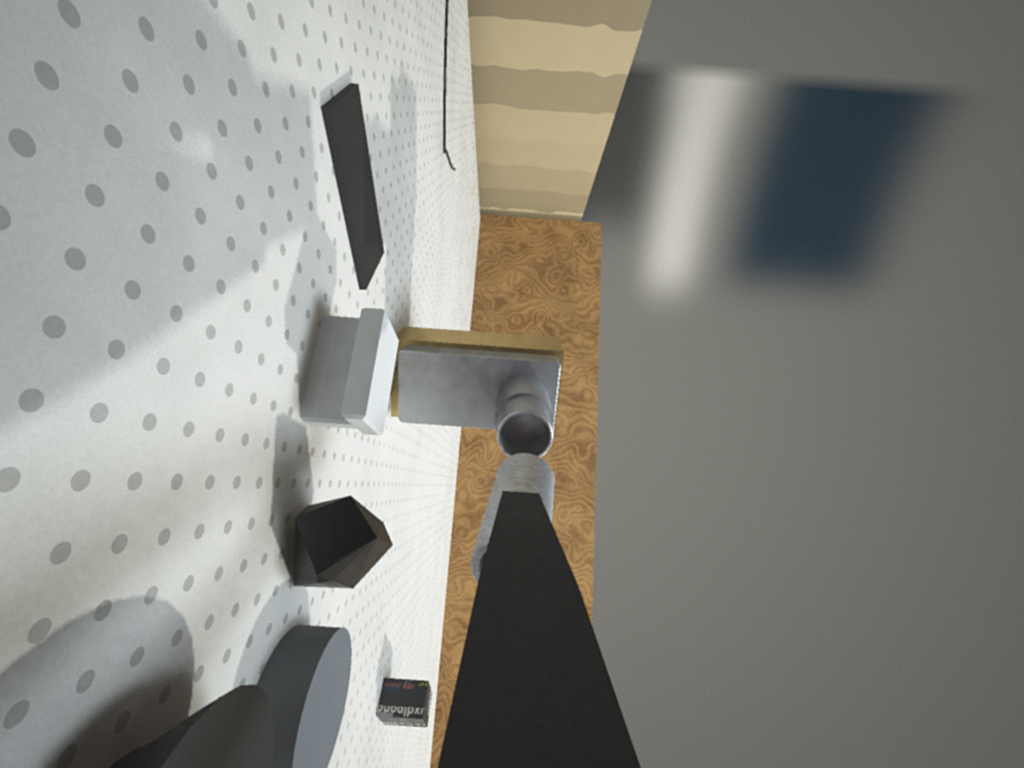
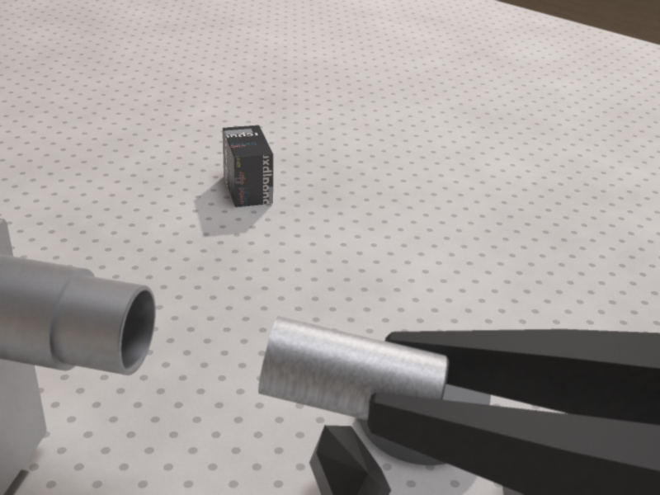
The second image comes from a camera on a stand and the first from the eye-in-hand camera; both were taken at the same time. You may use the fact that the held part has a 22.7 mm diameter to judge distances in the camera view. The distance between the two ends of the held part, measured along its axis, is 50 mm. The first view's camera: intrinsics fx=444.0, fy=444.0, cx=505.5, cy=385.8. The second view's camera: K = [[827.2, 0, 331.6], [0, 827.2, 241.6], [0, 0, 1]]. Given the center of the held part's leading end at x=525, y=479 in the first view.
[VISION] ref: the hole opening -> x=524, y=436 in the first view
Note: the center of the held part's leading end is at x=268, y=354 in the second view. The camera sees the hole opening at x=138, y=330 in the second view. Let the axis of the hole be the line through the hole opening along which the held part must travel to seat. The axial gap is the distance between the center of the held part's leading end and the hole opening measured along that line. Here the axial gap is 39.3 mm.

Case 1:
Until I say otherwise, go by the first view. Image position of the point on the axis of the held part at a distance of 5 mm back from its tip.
x=524, y=486

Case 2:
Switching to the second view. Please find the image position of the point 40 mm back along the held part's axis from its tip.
x=405, y=388

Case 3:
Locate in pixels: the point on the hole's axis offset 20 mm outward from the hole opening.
x=203, y=341

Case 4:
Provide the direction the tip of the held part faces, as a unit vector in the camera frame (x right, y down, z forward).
[-0.97, -0.23, 0.06]

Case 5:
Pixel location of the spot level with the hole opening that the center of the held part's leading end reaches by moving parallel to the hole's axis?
x=139, y=331

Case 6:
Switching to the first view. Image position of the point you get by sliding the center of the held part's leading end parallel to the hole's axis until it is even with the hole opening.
x=523, y=437

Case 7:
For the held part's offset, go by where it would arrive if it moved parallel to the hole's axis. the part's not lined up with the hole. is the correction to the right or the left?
to the right

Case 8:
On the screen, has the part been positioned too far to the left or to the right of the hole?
It has been positioned too far to the left.

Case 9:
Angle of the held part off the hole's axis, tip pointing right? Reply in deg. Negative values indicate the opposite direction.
7

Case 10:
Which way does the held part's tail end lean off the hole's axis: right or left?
Left

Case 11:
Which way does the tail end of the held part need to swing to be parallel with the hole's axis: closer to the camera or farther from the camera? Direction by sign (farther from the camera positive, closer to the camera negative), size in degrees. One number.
-1

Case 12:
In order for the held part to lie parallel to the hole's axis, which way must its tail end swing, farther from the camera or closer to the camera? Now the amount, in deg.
Closer, 1°
